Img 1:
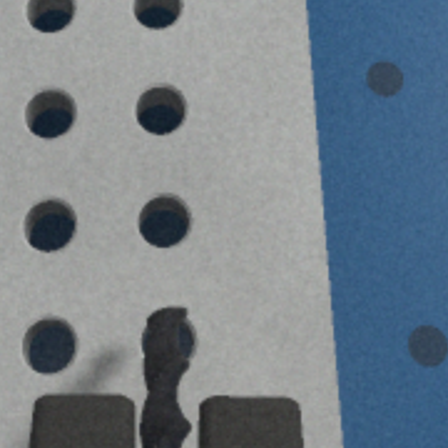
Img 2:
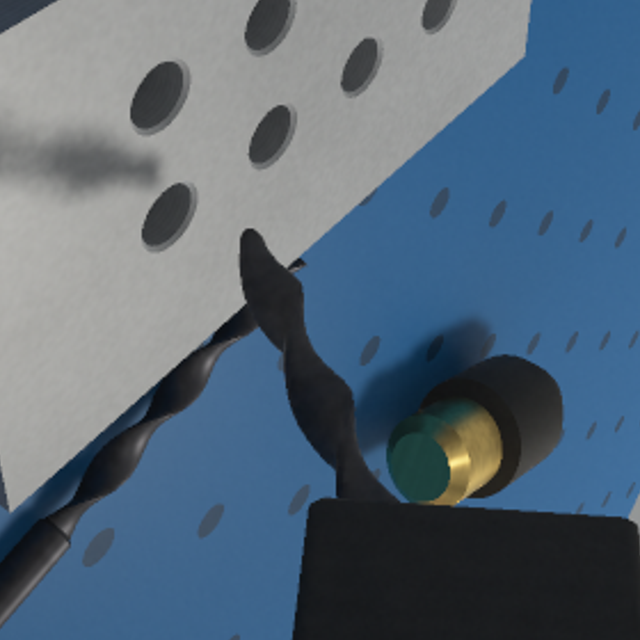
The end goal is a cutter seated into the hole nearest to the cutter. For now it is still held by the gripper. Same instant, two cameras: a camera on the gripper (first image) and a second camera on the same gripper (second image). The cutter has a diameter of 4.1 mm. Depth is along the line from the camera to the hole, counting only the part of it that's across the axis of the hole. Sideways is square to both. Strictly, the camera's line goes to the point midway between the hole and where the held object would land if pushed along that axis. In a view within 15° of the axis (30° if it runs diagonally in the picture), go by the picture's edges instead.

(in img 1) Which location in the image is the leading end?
(167, 316)
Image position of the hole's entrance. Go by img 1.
(167, 341)
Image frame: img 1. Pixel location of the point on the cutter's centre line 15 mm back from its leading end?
(166, 396)
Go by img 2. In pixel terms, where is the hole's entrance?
(170, 216)
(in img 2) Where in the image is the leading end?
(253, 247)
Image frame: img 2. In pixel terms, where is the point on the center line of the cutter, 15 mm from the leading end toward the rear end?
(320, 397)
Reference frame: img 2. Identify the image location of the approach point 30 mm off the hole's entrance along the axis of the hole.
(500, 416)
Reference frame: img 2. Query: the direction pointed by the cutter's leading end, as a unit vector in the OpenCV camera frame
[-0.41, -0.54, 0.73]
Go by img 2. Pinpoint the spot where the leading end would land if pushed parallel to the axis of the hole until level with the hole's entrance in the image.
(184, 206)
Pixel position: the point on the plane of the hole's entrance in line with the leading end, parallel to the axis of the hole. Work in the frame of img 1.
(167, 325)
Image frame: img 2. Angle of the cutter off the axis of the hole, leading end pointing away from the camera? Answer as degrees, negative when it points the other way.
21
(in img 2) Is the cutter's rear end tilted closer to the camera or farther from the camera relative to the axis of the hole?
Closer
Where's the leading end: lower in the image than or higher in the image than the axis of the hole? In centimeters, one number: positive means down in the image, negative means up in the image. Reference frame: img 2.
-0.12
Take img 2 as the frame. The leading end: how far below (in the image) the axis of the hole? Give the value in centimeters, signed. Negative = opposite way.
-0.12
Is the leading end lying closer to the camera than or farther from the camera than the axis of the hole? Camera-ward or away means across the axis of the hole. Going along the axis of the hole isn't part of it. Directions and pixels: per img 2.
Farther
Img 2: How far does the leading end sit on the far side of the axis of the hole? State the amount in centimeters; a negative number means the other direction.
0.09
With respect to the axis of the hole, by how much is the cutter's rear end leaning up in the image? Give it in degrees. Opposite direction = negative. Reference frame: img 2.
-24
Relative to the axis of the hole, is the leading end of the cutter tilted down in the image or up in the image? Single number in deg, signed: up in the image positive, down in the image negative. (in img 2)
24
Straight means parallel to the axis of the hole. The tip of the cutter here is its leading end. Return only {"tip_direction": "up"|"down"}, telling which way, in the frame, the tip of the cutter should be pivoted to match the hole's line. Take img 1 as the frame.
{"tip_direction": "down"}
